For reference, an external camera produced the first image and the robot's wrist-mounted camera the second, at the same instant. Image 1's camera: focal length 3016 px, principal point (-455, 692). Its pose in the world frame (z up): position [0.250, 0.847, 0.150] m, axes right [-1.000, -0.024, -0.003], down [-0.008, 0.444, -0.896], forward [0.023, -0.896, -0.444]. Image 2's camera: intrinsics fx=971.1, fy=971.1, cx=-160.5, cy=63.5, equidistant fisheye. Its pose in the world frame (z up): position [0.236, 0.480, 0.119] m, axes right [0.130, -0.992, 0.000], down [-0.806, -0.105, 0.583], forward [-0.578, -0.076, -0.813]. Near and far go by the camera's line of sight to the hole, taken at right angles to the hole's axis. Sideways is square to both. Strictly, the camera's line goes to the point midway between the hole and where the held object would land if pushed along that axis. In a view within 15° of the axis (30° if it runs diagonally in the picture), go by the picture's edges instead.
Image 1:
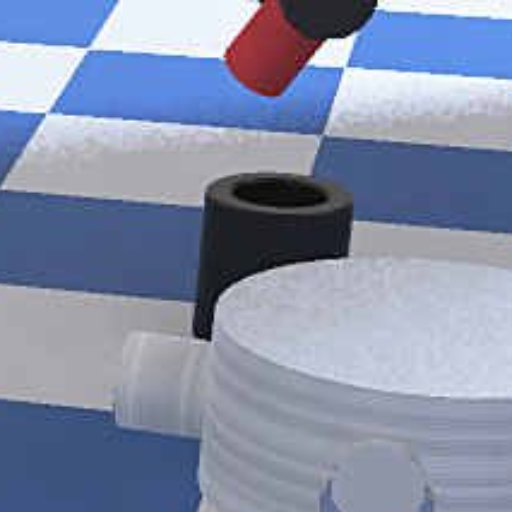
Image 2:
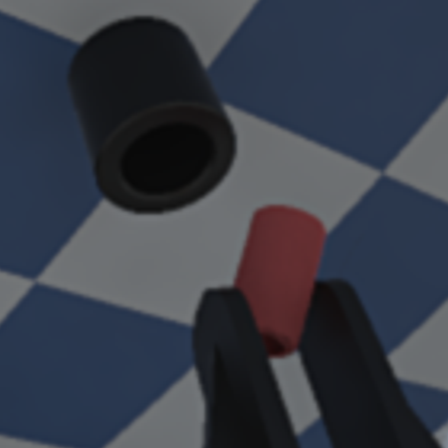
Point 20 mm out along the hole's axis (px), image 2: (206, 267)
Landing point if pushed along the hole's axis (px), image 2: (256, 155)
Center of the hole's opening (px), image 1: (280, 192)
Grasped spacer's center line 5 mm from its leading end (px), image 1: (274, 46)
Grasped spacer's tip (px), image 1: (254, 71)
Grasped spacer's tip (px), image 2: (288, 225)
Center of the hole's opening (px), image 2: (167, 162)

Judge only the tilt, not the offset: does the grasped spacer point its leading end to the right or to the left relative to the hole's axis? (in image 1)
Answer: Left

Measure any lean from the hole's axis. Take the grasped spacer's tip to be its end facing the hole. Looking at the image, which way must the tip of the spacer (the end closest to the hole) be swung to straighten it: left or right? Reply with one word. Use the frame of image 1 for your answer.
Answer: right

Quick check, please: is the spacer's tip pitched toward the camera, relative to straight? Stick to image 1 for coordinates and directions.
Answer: No

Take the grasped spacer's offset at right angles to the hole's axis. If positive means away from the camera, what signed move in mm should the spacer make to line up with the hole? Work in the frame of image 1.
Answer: -12.5 mm

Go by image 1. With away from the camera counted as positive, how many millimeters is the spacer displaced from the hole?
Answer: 12.5 mm
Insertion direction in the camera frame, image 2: [0.00, -0.58, 0.81]
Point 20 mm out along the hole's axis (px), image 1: (295, 55)
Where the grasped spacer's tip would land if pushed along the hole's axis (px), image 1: (244, 165)
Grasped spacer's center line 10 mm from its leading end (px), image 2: (271, 292)
